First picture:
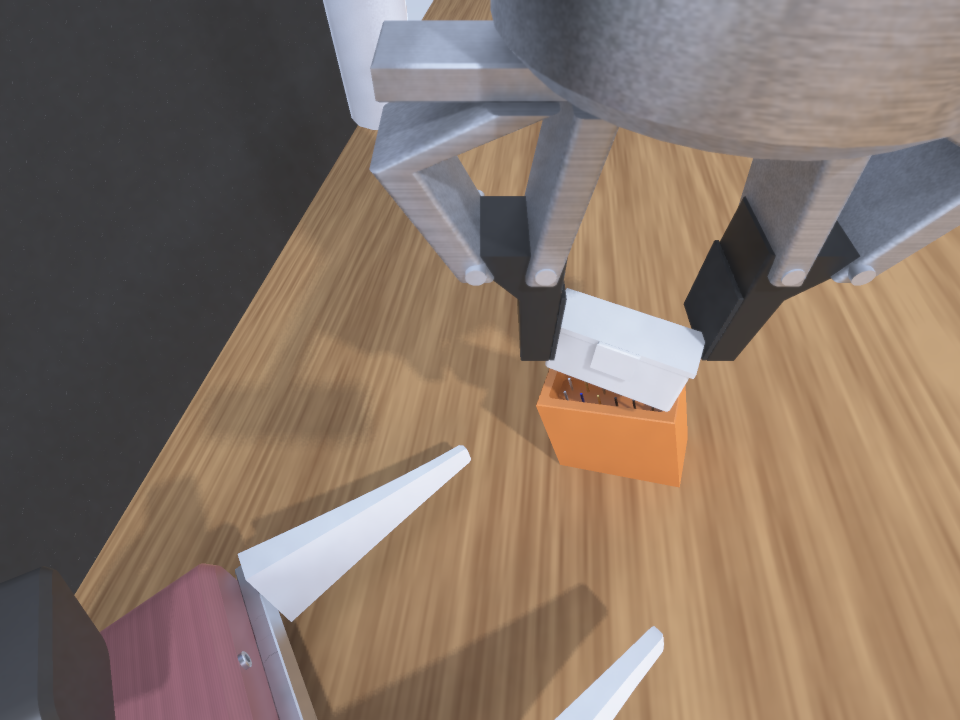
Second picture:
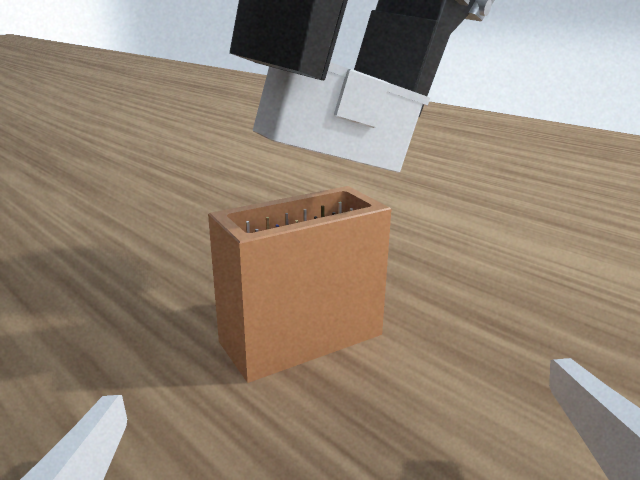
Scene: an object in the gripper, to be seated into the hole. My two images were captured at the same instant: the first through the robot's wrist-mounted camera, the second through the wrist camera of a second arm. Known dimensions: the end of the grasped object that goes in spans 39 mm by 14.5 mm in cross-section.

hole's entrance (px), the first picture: x=608, y=387
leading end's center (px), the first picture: x=611, y=371
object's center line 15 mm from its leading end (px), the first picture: x=622, y=341
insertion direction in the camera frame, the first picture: [0.31, 0.64, 0.70]
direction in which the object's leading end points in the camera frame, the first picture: [0.00, 0.59, 0.81]
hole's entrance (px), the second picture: x=300, y=210
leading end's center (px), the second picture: x=328, y=152
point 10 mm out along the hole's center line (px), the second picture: x=300, y=175
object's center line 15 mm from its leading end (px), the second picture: x=345, y=95
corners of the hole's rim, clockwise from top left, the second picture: x=224, y=214, x=345, y=190, x=373, y=205, x=246, y=234
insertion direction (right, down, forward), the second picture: [0.00, 0.90, 0.43]
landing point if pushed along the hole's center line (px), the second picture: x=327, y=214
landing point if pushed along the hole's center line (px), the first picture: x=618, y=403
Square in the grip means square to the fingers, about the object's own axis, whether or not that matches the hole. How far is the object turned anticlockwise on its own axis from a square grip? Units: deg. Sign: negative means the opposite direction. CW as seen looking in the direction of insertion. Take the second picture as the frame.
-26
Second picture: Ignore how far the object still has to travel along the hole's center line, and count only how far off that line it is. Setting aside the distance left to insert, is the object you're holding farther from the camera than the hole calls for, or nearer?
Nearer
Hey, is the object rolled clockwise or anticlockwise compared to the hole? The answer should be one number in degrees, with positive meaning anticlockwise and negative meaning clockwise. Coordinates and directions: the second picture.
-4
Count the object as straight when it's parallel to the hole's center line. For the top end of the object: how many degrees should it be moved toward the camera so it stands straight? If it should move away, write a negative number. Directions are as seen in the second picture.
+11°
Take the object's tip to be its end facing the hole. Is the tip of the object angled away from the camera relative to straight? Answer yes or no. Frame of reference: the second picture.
no
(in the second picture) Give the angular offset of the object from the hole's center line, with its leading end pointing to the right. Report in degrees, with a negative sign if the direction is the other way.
-16
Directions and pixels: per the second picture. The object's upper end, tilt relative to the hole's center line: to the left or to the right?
right
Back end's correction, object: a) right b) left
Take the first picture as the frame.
b
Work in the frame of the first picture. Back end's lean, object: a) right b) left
a
